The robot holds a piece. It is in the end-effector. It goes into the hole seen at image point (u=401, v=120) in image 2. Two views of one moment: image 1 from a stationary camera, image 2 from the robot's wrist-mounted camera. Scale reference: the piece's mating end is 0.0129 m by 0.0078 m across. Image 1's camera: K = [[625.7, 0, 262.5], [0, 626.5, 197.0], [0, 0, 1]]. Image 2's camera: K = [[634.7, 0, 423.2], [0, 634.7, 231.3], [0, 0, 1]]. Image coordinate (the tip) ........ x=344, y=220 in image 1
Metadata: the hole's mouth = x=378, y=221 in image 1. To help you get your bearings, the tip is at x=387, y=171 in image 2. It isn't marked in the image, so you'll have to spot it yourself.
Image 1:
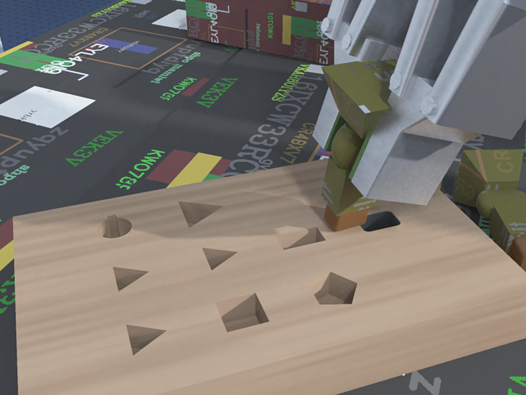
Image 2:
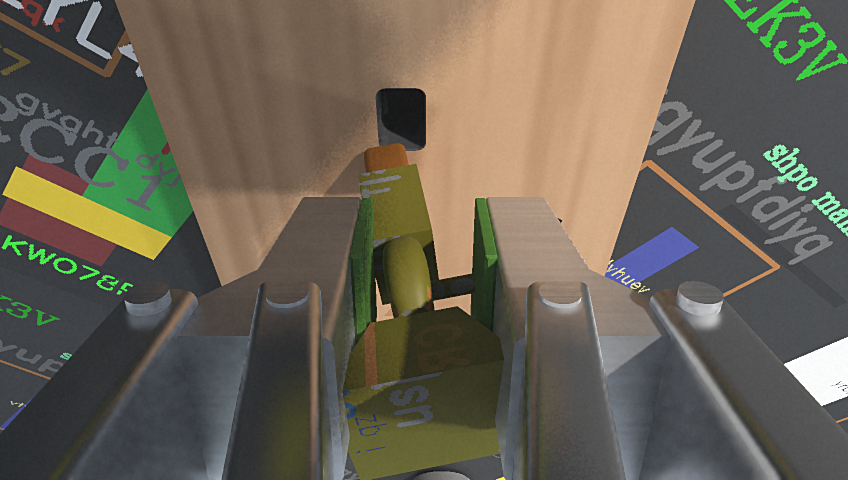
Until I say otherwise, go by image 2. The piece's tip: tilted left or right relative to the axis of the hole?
left
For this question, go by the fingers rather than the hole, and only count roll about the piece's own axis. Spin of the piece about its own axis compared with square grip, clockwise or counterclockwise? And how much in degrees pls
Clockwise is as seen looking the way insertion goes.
counterclockwise, 6 degrees
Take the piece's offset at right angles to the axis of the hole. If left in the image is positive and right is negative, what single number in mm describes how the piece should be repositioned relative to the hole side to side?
-2.1 mm
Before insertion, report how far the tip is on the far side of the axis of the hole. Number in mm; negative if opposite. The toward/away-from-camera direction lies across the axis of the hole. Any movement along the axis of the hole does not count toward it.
11.4
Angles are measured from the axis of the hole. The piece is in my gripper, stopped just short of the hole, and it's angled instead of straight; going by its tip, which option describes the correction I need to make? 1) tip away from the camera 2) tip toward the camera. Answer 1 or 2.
2
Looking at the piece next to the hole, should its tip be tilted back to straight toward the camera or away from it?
Its tip should be tilted back toward the camera.
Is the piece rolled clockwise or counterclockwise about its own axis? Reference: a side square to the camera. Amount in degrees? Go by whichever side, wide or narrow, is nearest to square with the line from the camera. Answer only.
0 degrees
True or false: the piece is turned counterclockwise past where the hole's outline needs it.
True
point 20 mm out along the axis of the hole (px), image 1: x=384, y=170
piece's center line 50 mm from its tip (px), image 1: x=376, y=93
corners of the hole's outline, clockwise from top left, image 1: x=354, y=218, x=389, y=210, x=401, y=224, x=365, y=232
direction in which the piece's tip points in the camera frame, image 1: [-0.09, 0.74, 0.67]
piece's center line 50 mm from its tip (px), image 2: x=430, y=400
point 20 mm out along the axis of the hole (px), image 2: x=398, y=198
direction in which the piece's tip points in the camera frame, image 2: [-0.15, -0.69, 0.71]
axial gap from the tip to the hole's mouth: 0.9 mm
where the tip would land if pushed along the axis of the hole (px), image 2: x=388, y=168
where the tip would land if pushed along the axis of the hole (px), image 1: x=344, y=222
